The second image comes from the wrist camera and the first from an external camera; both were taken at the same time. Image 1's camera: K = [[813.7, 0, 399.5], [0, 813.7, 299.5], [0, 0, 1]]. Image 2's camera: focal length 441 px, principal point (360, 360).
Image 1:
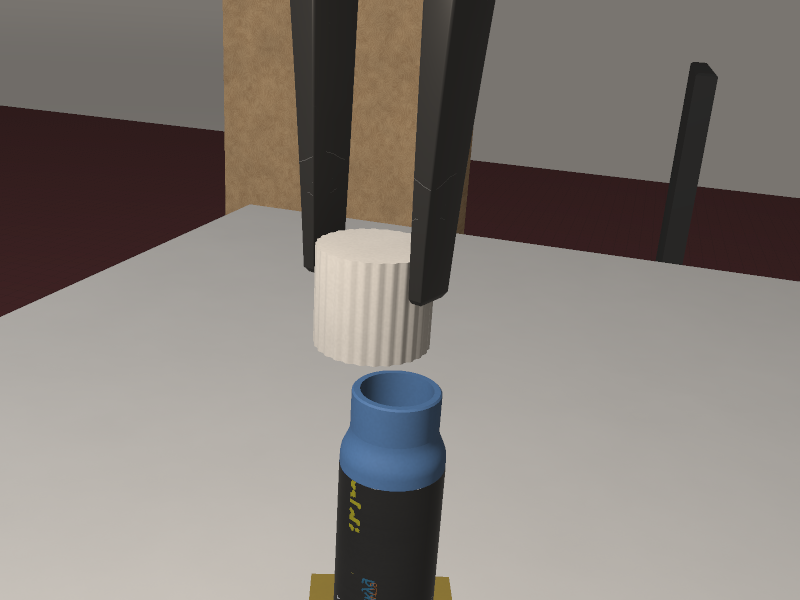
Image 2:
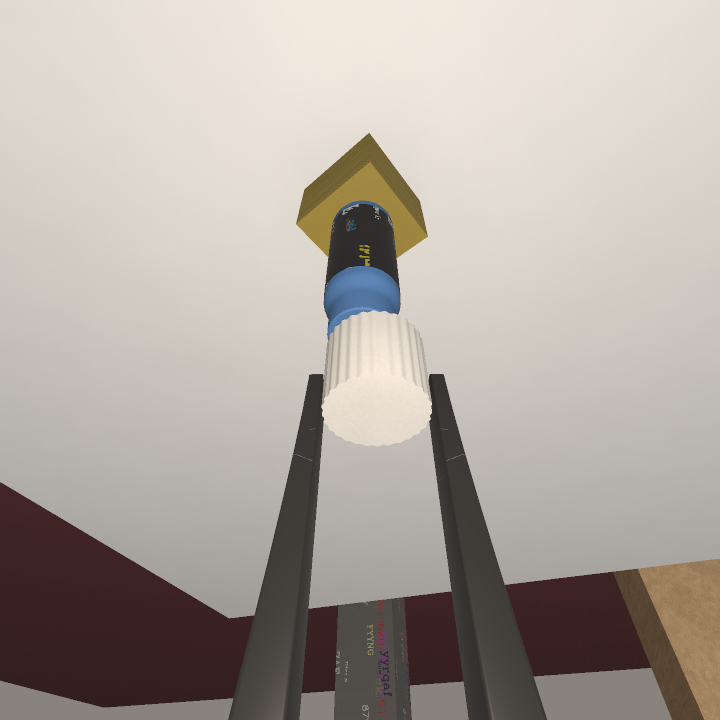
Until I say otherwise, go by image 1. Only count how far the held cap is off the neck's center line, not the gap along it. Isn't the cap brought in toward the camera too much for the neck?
Yes
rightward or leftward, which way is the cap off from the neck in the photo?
leftward
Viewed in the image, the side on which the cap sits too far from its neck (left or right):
Left
